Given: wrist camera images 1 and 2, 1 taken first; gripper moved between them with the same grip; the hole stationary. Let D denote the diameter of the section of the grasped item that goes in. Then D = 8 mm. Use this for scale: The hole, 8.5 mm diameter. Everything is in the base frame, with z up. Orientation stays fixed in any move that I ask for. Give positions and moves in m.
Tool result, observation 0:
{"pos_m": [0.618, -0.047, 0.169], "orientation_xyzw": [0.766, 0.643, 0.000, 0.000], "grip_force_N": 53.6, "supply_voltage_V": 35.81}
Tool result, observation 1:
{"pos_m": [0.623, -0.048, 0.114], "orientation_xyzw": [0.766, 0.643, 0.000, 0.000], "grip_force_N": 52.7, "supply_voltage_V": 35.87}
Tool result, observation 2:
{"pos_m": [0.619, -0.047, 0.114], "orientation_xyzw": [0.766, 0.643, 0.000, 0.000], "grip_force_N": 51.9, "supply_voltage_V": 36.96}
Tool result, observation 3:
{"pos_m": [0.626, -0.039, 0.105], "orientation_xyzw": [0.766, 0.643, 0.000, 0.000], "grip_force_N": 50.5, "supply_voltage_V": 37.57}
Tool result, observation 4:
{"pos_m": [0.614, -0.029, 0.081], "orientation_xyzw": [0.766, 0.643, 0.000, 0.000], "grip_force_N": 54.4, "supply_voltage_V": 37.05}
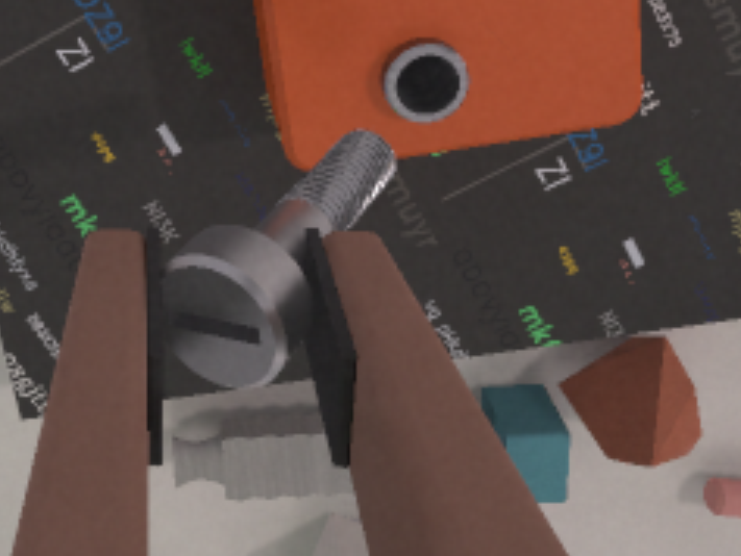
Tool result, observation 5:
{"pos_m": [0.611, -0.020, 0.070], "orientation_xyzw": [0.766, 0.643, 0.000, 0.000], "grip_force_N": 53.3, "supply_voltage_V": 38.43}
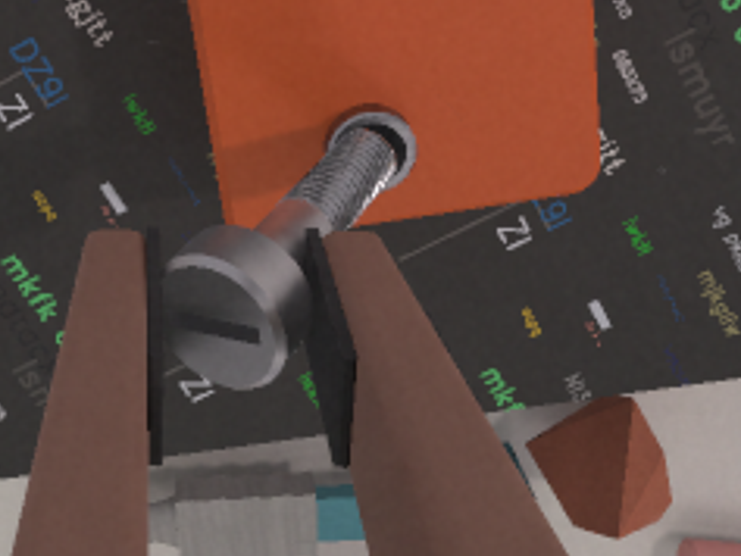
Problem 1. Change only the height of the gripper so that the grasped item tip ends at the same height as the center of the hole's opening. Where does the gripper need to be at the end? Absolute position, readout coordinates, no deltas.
[0.611, -0.020, 0.068]
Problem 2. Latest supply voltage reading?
38.43 V
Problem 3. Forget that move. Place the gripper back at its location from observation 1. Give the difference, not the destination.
[0.012, -0.028, 0.044]
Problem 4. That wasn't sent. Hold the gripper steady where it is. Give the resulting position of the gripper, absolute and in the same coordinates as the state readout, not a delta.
[0.611, -0.020, 0.070]
